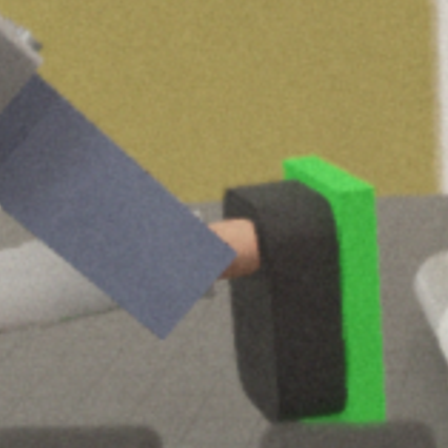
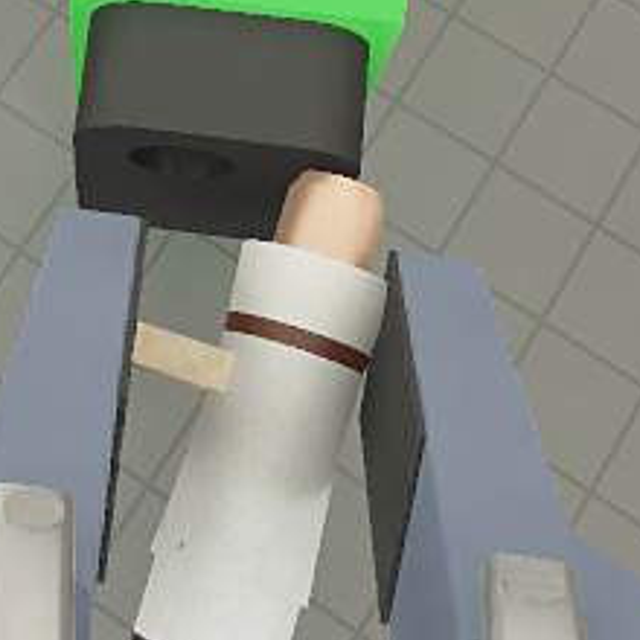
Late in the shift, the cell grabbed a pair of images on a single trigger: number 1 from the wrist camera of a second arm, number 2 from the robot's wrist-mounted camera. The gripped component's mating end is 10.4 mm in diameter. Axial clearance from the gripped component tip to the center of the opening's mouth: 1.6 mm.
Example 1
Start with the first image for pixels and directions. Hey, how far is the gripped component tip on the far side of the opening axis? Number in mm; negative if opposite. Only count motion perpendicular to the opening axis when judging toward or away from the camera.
-17.8
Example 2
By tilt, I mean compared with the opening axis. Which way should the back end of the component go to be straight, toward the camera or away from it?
Toward the camera, by 12°.
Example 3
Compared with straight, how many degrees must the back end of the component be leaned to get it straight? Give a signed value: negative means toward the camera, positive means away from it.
-12°
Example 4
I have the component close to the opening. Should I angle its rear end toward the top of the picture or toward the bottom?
Top
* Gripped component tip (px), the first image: [255, 245]
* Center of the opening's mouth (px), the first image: [240, 248]
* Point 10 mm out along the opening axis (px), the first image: [191, 256]
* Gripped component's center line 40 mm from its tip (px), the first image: [41, 284]
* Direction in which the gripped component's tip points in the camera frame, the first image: [0.98, -0.19, 0.05]
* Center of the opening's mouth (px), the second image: [180, 162]
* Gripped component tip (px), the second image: [341, 184]
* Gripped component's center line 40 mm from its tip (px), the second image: [232, 562]
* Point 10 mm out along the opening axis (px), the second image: [170, 251]
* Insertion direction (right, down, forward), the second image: [0.14, -0.93, 0.35]
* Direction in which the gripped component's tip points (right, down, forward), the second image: [0.32, -0.92, 0.25]
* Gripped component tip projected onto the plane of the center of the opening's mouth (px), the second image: [342, 170]
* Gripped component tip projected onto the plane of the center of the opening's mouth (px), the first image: [263, 243]
